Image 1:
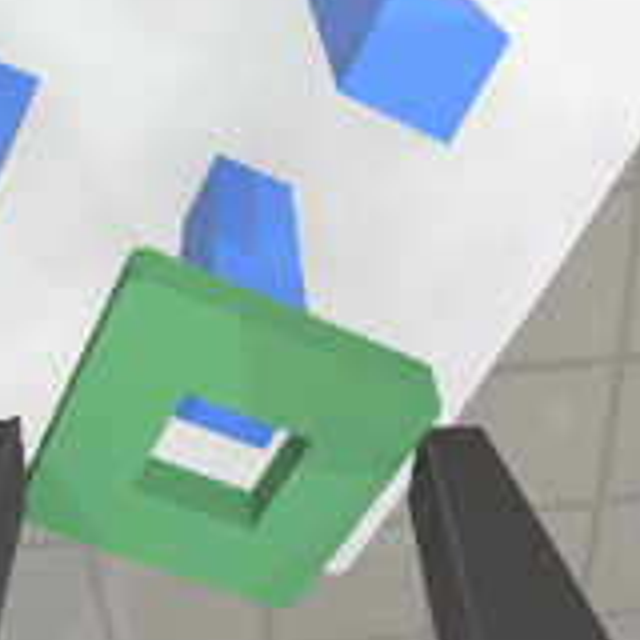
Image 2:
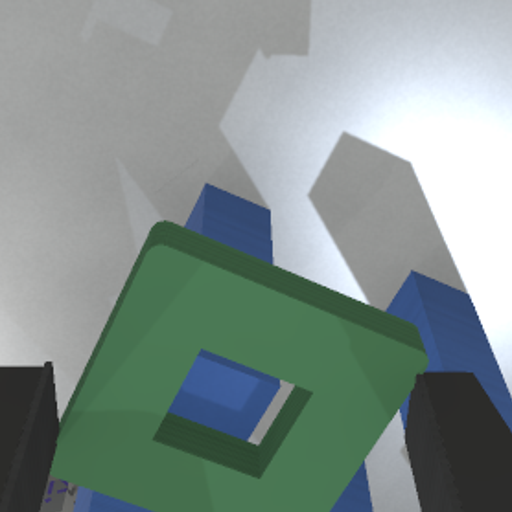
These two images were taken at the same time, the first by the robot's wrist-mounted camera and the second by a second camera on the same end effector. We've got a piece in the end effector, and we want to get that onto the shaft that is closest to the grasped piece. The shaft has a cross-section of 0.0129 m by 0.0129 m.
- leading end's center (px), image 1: (221, 427)
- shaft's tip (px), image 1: (239, 391)
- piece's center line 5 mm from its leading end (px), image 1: (220, 454)
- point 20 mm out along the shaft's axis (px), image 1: (241, 505)
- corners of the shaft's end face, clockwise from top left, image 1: (211, 327), (315, 369), (265, 451), (165, 413)
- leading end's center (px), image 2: (231, 384)
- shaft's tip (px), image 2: (216, 405)
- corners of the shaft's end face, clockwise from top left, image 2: (191, 353), (280, 386), (239, 453), (153, 423)
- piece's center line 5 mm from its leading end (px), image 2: (231, 407)
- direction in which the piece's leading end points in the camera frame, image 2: [-0.02, -0.47, 0.88]
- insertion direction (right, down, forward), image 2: [-0.01, -0.50, 0.86]
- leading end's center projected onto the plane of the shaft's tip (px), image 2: (231, 379)
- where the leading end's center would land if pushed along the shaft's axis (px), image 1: (221, 421)
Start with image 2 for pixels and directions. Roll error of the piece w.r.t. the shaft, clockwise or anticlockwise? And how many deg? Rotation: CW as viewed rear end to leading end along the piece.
0°
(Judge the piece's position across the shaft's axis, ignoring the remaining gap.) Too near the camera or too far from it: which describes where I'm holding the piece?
Too near the camera.
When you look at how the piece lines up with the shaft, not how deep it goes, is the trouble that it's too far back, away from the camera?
No
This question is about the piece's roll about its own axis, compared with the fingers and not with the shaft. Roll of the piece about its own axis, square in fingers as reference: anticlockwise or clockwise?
clockwise
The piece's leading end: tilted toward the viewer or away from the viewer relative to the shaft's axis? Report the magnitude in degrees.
2° away
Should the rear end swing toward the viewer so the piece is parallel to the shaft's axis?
no
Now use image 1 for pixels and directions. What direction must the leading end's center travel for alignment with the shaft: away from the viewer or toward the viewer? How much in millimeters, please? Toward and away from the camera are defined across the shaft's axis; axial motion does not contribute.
4.3 mm toward
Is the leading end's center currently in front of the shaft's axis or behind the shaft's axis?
behind
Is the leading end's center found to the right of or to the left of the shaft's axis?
left
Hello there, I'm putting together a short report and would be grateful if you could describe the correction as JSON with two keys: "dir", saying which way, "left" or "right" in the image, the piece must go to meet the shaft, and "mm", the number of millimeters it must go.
{"dir": "right", "mm": 2.1}
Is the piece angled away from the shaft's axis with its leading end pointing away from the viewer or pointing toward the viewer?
toward
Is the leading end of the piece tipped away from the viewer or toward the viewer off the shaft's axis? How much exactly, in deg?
2° toward
